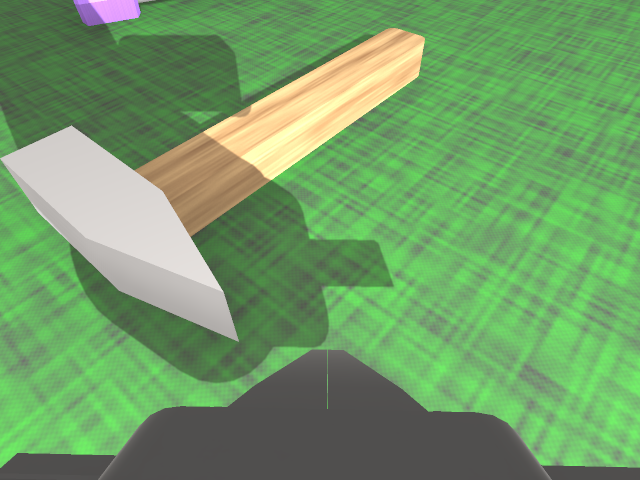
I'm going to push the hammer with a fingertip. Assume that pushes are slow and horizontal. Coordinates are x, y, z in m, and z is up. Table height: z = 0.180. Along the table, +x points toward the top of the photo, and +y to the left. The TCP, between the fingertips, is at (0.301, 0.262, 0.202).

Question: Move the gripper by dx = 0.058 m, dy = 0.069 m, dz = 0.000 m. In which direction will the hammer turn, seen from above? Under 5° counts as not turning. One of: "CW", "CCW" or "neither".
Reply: CW

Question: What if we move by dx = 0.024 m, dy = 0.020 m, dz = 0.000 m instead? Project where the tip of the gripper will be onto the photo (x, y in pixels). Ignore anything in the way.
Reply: (266, 289)

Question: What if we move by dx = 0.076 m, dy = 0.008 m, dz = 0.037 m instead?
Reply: (302, 108)

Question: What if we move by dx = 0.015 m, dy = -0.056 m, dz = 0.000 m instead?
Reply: (500, 313)
